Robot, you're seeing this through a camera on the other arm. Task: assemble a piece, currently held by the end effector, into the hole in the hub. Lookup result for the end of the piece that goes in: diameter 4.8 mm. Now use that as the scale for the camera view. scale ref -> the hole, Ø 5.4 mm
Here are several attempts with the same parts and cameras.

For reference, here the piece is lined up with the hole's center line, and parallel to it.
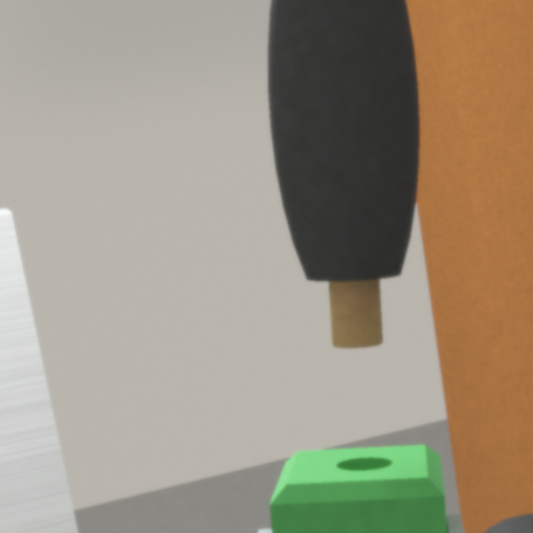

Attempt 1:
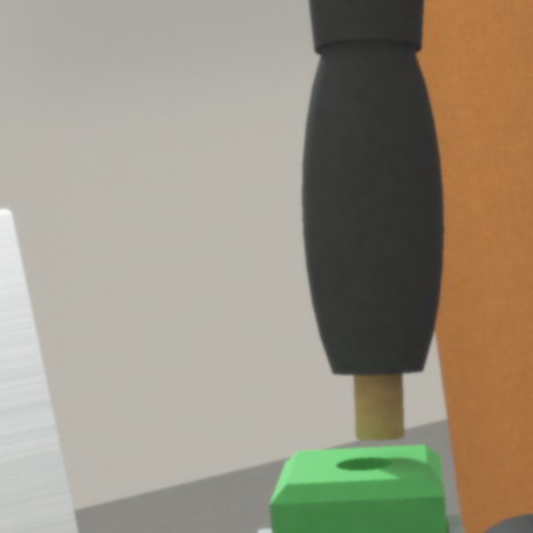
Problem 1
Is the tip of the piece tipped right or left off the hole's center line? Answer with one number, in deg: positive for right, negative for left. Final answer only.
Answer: -1

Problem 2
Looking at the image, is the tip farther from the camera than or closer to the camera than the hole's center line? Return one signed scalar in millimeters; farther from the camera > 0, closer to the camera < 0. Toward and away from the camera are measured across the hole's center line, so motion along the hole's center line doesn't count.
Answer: 2.1
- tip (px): (380, 437)
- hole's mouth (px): (364, 463)
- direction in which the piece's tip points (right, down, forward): [0.03, 1.00, 0.10]

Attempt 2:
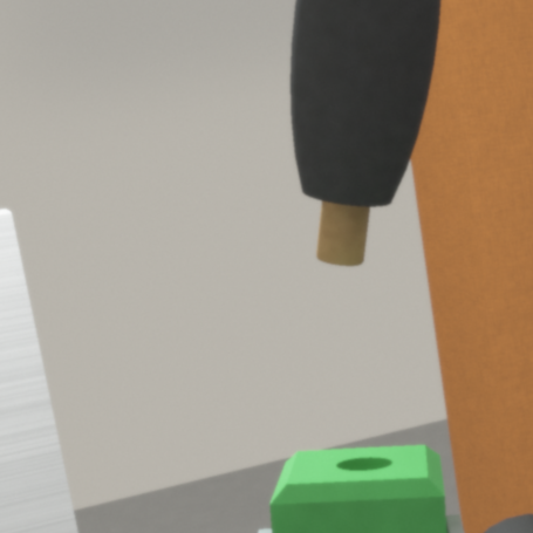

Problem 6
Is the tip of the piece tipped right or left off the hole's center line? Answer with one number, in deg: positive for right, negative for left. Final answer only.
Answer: -10

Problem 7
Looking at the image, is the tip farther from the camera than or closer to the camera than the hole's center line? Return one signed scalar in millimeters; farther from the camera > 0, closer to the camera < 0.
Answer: 8.6
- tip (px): (339, 260)
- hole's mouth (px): (364, 463)
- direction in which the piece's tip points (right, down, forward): [-0.13, 0.93, 0.35]

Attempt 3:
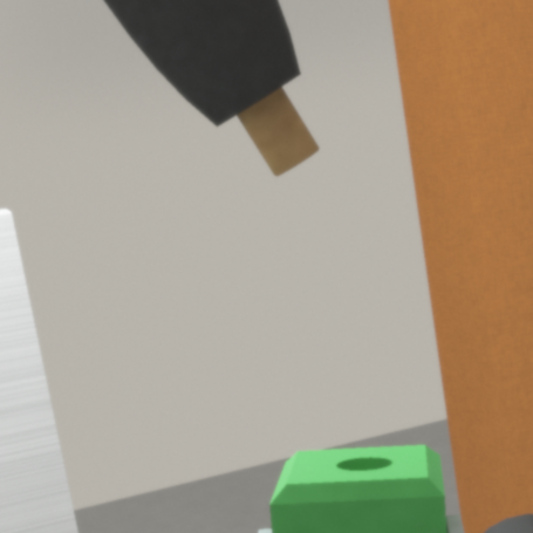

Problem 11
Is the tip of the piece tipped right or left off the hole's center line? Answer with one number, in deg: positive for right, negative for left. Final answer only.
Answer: 29

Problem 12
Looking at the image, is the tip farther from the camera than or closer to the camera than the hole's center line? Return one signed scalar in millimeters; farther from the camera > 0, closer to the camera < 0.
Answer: -1.1
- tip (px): (297, 163)
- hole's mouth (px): (364, 463)
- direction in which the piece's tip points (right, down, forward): [0.51, 0.81, 0.29]

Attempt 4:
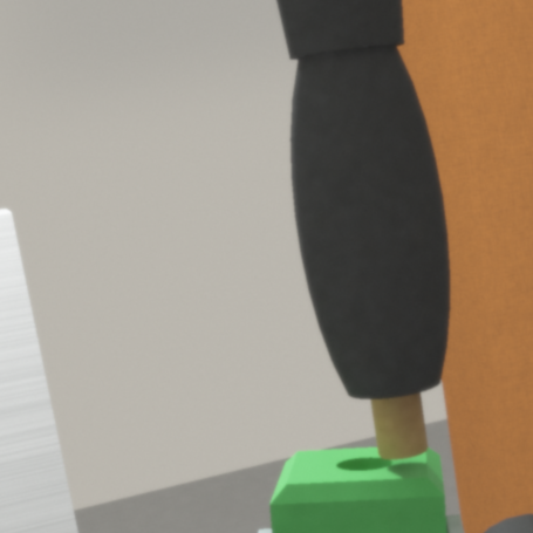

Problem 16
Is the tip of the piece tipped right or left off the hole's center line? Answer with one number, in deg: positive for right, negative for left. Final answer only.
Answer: 5

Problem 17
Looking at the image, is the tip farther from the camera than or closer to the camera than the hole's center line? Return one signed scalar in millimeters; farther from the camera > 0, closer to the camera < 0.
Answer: -0.9
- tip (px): (403, 452)
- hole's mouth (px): (364, 463)
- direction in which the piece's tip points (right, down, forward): [0.13, 0.96, 0.24]

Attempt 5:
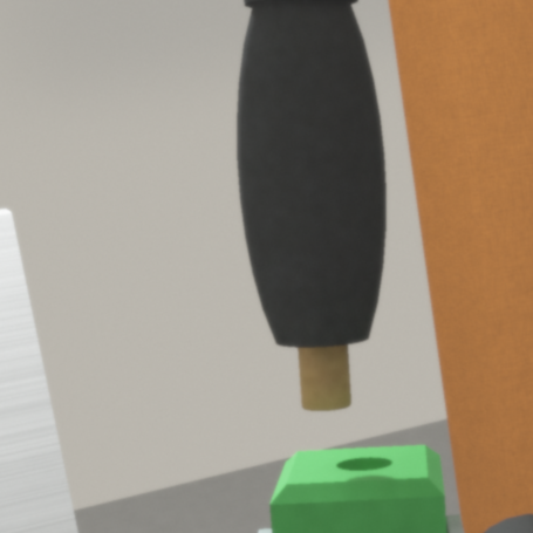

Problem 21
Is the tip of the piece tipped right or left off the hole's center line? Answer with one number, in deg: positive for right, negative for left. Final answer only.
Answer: 0

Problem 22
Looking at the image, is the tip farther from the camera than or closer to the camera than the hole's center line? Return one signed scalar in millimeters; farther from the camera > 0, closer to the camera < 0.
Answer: 1.1
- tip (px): (326, 406)
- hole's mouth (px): (364, 463)
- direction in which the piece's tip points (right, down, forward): [0.05, 0.98, 0.21]

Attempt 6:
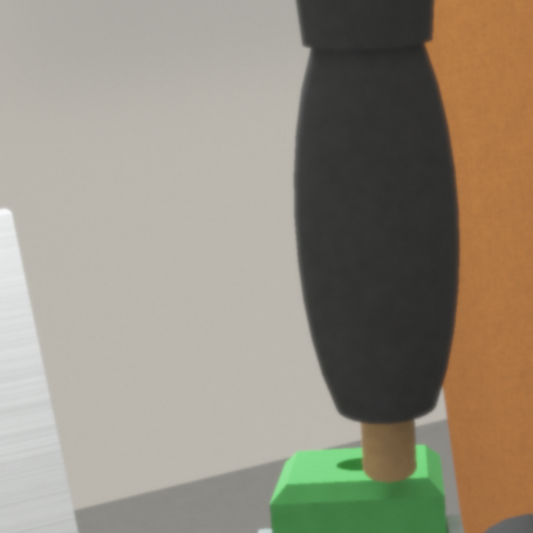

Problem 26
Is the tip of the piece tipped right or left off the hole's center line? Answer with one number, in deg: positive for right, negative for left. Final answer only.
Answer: 0

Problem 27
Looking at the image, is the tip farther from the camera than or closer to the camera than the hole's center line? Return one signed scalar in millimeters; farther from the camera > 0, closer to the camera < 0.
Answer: -8.2
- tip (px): (390, 470)
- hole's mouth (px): (364, 463)
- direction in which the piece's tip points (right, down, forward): [0.04, 0.92, 0.39]

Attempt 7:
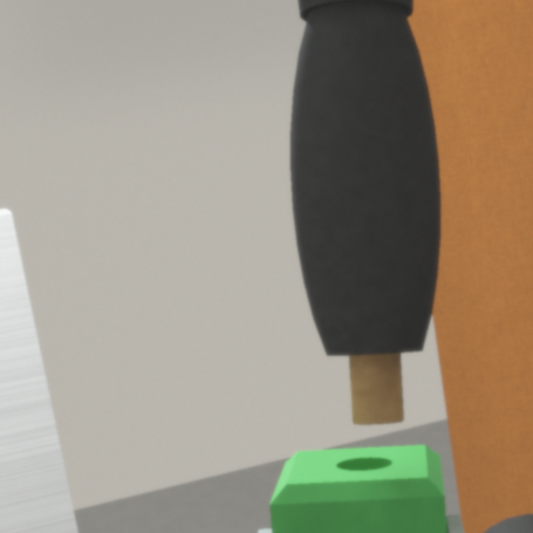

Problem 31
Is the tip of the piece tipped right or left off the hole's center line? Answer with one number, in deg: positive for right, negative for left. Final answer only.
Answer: 0

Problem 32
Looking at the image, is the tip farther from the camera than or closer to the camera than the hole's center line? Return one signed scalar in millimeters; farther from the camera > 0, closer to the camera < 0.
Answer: -3.8
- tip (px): (378, 422)
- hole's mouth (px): (364, 463)
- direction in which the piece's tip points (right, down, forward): [0.05, 1.00, 0.08]
